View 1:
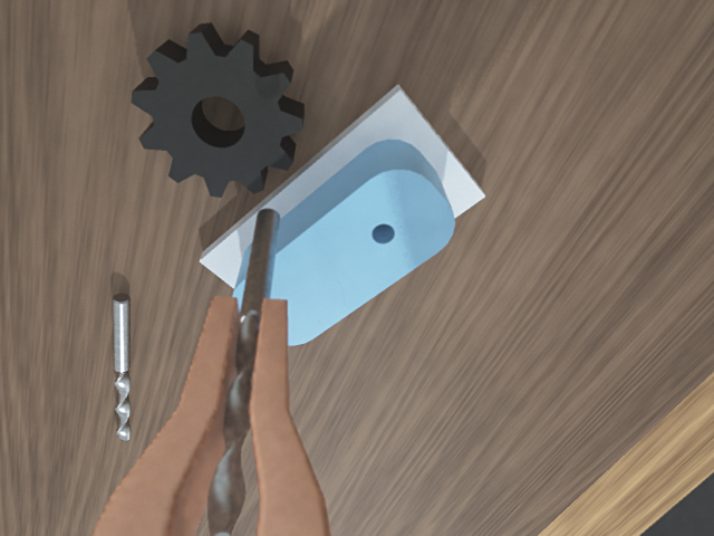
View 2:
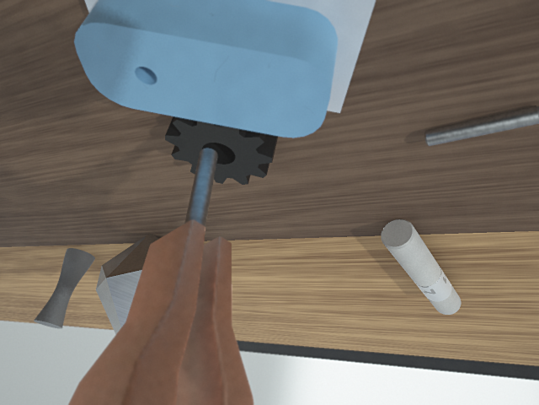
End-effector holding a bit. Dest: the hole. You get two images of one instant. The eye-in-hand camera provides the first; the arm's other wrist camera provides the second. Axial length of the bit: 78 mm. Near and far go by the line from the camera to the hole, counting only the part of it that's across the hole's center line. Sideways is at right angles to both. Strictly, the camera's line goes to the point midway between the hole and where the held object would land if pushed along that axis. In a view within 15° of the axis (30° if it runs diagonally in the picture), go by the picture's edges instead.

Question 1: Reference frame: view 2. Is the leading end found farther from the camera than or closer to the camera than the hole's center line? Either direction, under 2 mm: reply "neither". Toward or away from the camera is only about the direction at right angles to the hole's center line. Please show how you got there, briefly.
View 2: leading end at (209, 153), hole at (146, 75)
View 1: leading end at (268, 215), hole at (383, 234)
Let g be the gap along the axis, d the offset away from view 2's camera, and s the offset to the right in view 2
s ≈ 25.8 mm
In view 2 it looks 11.9 mm out along the axis: 0.75 g + 0.65 d - 0.09 s = 11.9
In view 1 it looks -9.2 mm out along the axis: 0.52 g - 0.84 d + 0.15 s = -9.2
Solving: g = 3.6 mm, d = 17.8 mm
Answer: Farther
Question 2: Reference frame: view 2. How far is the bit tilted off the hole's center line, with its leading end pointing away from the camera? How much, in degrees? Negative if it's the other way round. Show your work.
Leading end at (209, 153)
20 mm back along its center line: (199, 200)
If it were straight, that would be at (192, 204)
The difference has a component of 5.3 px closer to the camera
At about 1.58 px/mm, that's 5.3 / 1.58 = 3.4 mm
Its rear end leans asin(3.4 / 20) = 10° that way, so its leading end points farther from the camera
Answer: 10
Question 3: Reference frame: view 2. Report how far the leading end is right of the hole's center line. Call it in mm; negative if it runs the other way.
25.8
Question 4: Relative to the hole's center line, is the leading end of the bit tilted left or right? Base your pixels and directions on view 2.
Left
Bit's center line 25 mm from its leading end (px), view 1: (258, 287)
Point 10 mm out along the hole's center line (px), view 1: (386, 253)
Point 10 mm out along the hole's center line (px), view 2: (133, 101)
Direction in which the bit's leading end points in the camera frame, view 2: [0.04, -0.79, 0.62]
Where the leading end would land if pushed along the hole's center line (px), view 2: (211, 145)
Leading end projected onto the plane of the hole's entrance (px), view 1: (270, 209)
